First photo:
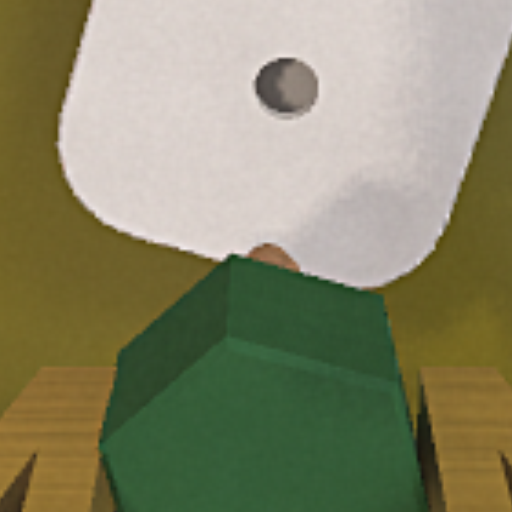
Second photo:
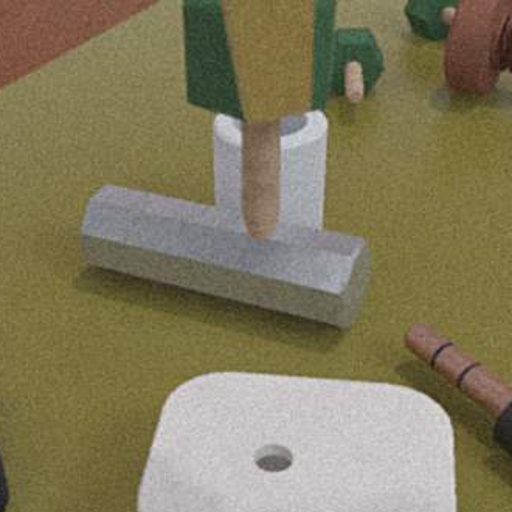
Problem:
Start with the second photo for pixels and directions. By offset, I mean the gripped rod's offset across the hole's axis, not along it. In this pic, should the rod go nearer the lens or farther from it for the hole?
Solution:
Nearer

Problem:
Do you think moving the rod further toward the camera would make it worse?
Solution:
No

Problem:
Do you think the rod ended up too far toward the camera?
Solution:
No

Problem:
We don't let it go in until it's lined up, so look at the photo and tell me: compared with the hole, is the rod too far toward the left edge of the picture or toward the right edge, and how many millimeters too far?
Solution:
Toward the left edge, 2.3 mm

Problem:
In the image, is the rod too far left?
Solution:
Yes

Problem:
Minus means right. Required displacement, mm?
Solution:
-2.3 mm
